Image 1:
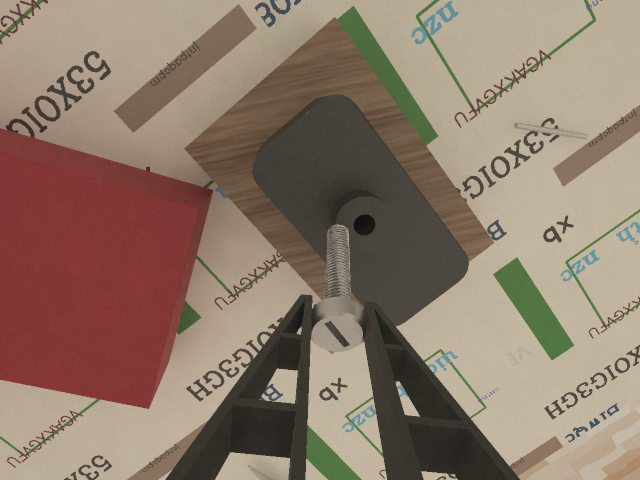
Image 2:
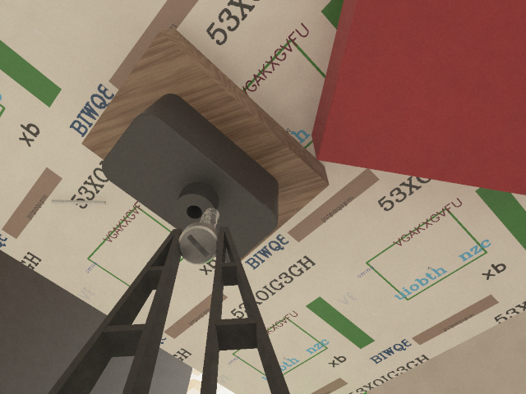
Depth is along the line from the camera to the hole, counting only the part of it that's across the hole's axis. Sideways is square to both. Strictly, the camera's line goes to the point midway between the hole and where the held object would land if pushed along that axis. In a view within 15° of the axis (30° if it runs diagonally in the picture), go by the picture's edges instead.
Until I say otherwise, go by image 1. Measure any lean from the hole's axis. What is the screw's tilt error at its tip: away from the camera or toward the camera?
The tip is off by 11° toward the camera.

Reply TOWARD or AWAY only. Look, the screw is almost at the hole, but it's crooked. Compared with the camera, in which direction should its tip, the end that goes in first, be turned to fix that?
AWAY

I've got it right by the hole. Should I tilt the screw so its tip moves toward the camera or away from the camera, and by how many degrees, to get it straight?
Tip away from the camera, 11°

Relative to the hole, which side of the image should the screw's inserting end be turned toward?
Left

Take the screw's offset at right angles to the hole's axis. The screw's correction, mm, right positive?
10 mm

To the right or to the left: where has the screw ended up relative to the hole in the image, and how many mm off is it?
To the left, 10 mm

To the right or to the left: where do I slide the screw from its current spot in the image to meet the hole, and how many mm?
To the right, 10 mm
